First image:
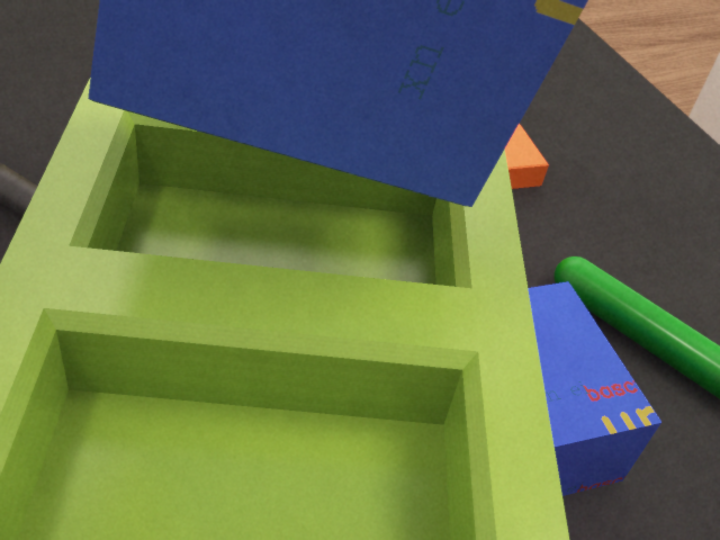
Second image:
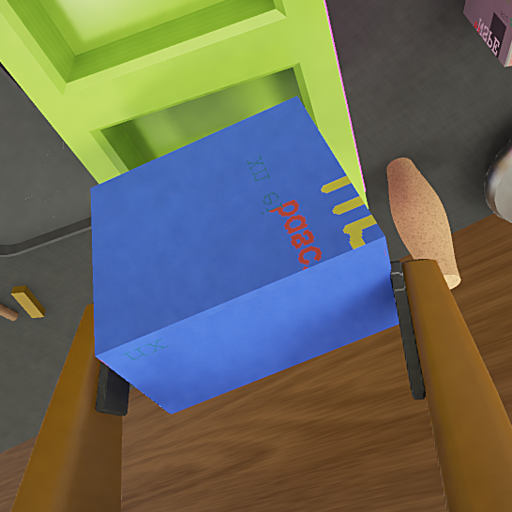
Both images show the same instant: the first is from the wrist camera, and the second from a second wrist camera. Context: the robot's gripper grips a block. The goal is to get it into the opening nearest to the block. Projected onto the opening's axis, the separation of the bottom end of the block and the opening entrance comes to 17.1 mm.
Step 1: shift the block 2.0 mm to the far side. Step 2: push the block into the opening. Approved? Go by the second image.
No. Tilt the block's rear end 11° left and 5° to the far side, pivoting on its leading end. Then make that move, and slide it straight in.
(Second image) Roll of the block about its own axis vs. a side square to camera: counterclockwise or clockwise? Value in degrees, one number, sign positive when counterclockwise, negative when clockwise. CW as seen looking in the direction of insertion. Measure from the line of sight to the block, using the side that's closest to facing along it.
9
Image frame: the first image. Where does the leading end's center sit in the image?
(296, 99)
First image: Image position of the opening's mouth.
(284, 190)
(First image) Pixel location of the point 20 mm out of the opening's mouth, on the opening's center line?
(292, 89)
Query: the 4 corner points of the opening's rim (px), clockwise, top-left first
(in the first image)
(133, 114), (448, 151), (458, 277), (85, 238)
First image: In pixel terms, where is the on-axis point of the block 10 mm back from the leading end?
(314, 44)
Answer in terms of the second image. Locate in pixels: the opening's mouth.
(213, 147)
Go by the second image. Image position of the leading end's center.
(214, 183)
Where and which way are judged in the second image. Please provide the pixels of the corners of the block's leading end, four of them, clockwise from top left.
(94, 186), (294, 98), (319, 180), (148, 253)
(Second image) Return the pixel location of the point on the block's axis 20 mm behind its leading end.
(230, 235)
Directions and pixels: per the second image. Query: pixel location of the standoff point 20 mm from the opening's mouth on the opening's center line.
(214, 196)
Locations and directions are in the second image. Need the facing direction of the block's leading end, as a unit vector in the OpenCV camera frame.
[-0.23, -0.67, 0.70]
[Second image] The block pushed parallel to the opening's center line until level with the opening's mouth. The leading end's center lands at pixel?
(213, 142)
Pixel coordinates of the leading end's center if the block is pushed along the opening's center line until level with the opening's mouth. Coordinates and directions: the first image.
(289, 184)
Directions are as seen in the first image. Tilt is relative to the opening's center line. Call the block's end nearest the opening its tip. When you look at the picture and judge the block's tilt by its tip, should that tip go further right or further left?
The tip should go further right.
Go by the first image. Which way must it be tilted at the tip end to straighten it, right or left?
right
